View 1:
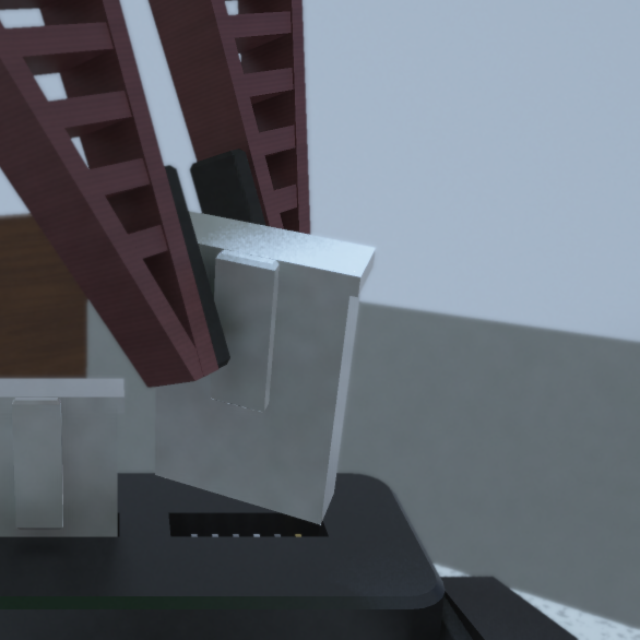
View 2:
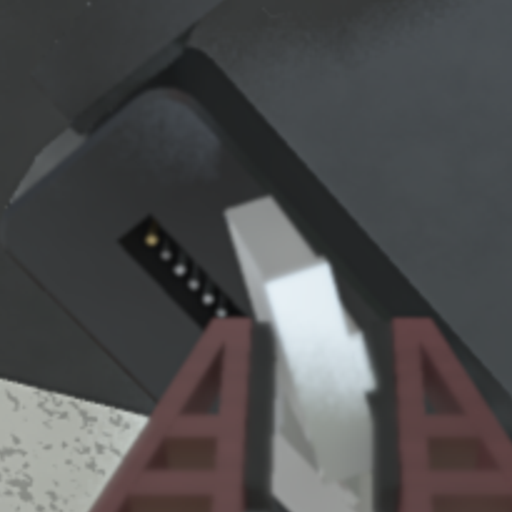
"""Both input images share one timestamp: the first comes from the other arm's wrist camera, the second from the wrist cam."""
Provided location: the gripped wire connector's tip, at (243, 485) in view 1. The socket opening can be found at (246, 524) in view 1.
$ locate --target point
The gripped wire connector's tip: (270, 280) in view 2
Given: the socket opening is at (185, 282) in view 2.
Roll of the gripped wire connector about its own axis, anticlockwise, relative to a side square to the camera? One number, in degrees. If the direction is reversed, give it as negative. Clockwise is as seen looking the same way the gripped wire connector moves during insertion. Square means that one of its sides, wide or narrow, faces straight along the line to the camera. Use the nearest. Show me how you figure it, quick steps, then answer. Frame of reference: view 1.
Across its tip, its midline runs from (164, 462) to (327, 510)
Square to the camera, that would run from (158, 478) to (330, 493)
So it's rolled about 17° clockwise
Final answer: -17
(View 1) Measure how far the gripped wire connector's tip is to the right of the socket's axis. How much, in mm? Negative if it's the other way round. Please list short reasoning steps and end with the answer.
Tip at (243, 485), socket at (246, 524)
Gap along the axis ≈ 11.5 mm
Pushed straight in, it lands at (239, 580)
Its miss has a component of 5.4 px to the left
Scale that way ≈ 8.84 px/mm
Offset = 5.4 / 8.84 = 0.6 mm
Final answer: -0.6
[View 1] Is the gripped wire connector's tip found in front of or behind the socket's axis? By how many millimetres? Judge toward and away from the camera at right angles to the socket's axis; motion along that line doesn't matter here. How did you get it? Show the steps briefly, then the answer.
View 1: tip at (243, 485), socket at (246, 524)
View 2: tip at (270, 280), socket at (185, 282)
Let g be the gap along the axis, d the offset away from view 1's camera, and s the offset to the right in view 1
s ≈ -0.6 mm
In view 1 it looks 3.9 mm out along the axis: 0.87 g + 0.5 d = 3.9
In view 2 it looks 8.8 mm across the axis (right is positive): -0.7 d - 0.71 s = 8.8
Solving: g = 11.4 mm, d = -12.0 mm
Final answer: in front, 12.0 mm
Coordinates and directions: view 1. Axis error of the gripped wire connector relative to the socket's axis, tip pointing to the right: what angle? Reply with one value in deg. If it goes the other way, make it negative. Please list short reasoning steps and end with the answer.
Tip at (243, 485)
20 mm back along its center line: (253, 328)
If it were straight, that would be at (251, 305)
The difference has a component of 3.7 px to the right
At about 10.44 px/mm, that's 3.7 / 10.44 = 0.4 mm
Its rear end leans asin(0.4 / 20) = 1° that way, so its tip points to the left
Final answer: -1
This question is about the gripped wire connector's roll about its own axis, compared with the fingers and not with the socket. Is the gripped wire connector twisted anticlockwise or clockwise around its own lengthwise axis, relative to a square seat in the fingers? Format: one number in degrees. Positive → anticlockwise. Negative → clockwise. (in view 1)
15
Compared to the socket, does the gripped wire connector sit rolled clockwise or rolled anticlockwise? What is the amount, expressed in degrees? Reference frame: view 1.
clockwise, 25 deg
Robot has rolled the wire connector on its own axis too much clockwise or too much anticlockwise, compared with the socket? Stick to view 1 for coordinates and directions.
clockwise
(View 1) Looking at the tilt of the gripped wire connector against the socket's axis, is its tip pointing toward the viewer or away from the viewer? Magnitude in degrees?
away, 15 deg
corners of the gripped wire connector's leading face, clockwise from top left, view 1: (173, 448), (333, 495), (320, 527), (155, 476)
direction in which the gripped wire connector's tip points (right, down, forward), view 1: [0.02, 0.84, 0.55]
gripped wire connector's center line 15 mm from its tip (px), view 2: (295, 323)
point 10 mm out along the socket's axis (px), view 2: (176, 321)
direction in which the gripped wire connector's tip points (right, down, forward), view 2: [-0.20, -0.22, 0.95]
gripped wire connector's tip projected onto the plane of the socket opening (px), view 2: (273, 238)
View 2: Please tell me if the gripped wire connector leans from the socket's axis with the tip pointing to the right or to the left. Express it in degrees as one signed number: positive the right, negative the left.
-10
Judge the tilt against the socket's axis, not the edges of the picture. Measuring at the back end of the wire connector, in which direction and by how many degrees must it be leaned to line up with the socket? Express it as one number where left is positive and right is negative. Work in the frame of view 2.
+10°
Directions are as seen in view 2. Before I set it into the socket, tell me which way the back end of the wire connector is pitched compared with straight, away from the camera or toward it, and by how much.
Toward the camera by 10°
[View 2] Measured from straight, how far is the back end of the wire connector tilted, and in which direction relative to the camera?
10°, toward the camera
